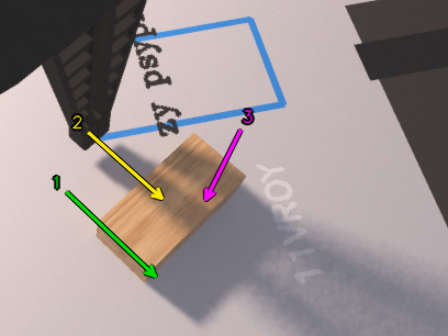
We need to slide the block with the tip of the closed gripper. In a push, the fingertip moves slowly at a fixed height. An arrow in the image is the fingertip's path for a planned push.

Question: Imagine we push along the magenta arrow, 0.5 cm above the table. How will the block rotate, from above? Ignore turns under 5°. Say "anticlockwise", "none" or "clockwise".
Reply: clockwise
